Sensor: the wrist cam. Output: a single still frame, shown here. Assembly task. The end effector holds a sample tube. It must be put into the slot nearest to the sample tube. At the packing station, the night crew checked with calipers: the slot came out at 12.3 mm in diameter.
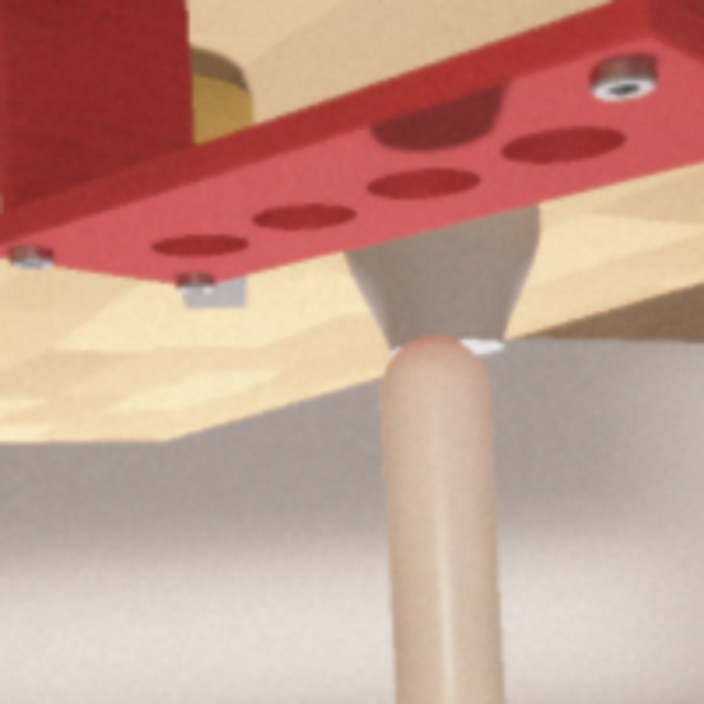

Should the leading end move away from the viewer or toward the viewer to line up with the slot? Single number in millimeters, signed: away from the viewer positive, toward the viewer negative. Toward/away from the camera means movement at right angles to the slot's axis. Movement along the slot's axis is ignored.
-0.1
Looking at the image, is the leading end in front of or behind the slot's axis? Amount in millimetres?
0.1 mm behind
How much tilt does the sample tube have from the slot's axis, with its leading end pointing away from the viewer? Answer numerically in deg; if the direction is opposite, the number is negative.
0.0
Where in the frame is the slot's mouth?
[423, 184]
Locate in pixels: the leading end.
[431, 337]
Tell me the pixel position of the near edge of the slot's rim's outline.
[422, 168]
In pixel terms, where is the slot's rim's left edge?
[366, 189]
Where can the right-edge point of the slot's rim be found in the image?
[481, 180]
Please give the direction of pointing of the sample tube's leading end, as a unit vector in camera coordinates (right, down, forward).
[-0.05, -1.00, -0.01]
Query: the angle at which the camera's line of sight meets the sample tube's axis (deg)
81.3
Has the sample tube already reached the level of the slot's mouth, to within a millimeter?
no
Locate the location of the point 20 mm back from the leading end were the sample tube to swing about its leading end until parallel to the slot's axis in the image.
[441, 523]
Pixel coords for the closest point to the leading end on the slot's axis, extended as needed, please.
[431, 337]
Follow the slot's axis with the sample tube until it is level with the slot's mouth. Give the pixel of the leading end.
[424, 184]
